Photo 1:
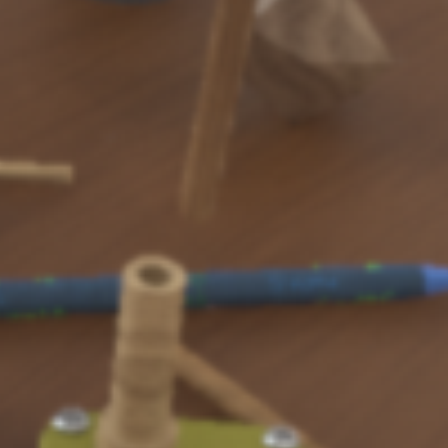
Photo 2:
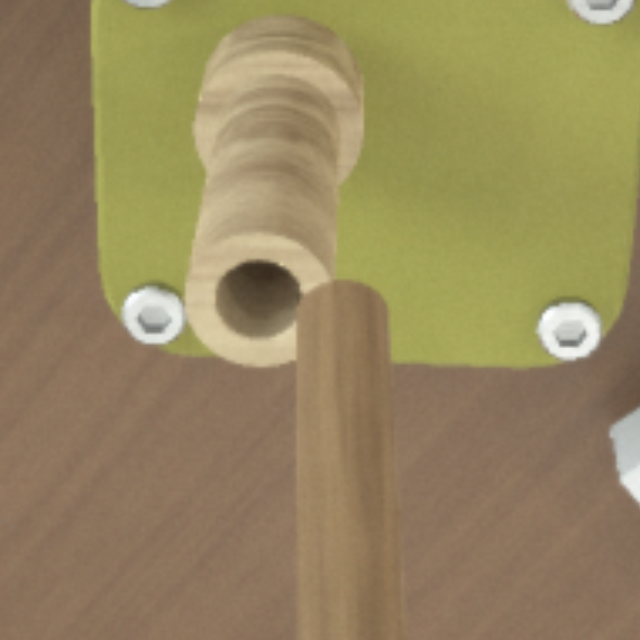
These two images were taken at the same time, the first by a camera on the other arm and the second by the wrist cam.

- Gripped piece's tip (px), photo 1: (196, 208)
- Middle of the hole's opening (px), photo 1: (155, 275)
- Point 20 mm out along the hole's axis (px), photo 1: (166, 176)
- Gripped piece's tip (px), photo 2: (342, 315)
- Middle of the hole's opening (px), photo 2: (259, 301)
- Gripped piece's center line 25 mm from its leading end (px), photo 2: (350, 605)
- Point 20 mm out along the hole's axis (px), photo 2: (243, 443)
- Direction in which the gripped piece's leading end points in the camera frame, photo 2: [0.01, -0.78, 0.63]
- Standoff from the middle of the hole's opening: 11.3 mm
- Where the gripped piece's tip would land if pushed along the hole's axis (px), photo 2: (344, 243)
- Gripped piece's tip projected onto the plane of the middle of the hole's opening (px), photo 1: (189, 262)

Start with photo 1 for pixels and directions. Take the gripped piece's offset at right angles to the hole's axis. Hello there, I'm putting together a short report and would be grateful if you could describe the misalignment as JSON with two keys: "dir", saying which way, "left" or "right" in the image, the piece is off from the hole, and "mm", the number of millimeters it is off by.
{"dir": "right", "mm": 5.6}

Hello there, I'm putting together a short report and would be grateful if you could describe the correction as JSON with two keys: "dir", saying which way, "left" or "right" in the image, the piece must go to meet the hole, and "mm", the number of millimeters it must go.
{"dir": "left", "mm": 5.6}

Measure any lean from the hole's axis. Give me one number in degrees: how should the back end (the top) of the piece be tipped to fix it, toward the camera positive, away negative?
-13°

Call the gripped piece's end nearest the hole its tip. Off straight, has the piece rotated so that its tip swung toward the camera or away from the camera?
Away from the camera

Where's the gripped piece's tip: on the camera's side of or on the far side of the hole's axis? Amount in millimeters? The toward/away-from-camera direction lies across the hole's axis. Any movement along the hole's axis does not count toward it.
Far side, 5.0 mm

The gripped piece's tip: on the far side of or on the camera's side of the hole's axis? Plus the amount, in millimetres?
Far side, 5.0 mm

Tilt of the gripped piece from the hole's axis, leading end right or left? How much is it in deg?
Left, 3°

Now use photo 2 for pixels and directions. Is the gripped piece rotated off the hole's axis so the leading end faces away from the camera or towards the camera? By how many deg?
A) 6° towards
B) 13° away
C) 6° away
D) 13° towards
D

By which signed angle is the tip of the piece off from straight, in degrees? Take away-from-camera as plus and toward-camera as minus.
-13°
